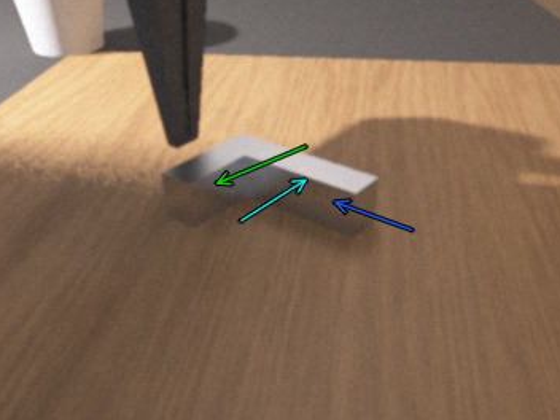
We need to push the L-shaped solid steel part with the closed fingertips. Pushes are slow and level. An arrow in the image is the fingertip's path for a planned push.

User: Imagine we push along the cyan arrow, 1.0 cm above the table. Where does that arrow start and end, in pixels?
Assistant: From (240, 220) to (305, 180)

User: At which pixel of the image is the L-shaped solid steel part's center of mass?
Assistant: (266, 183)

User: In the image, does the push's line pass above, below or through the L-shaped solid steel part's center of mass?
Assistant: Below it

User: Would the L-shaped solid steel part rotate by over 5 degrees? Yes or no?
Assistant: Yes
